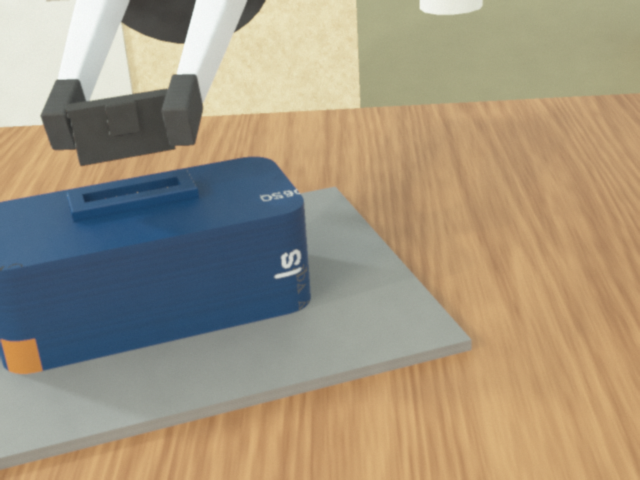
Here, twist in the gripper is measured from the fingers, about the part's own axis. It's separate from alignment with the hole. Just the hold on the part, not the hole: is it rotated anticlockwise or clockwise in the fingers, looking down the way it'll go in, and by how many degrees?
Anticlockwise, 23°

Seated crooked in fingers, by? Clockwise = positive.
-23°
